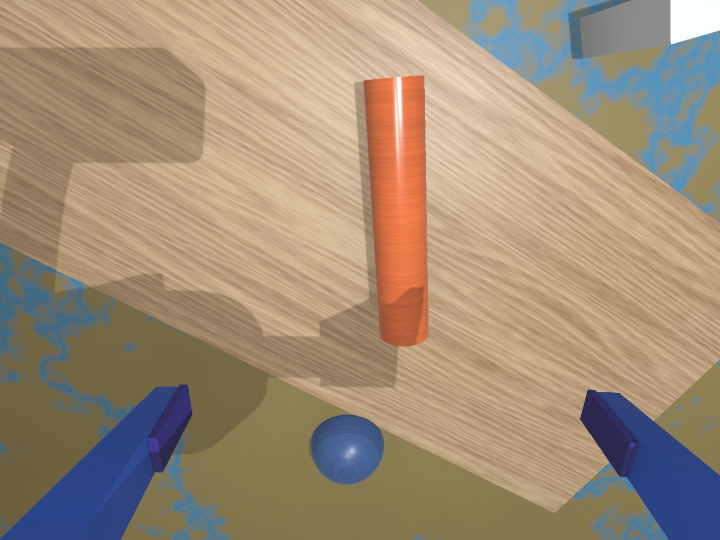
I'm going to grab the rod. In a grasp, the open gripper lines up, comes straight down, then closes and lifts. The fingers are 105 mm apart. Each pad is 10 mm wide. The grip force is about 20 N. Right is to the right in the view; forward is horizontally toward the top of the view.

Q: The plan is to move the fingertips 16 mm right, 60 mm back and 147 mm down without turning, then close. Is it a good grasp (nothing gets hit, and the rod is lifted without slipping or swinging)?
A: Yes.

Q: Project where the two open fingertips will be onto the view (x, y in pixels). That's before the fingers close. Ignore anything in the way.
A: [311, 325] and [477, 328]

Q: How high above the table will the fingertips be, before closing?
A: 12 mm

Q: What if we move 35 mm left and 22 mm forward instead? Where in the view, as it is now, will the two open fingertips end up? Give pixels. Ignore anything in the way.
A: [37, 327] and [461, 334]
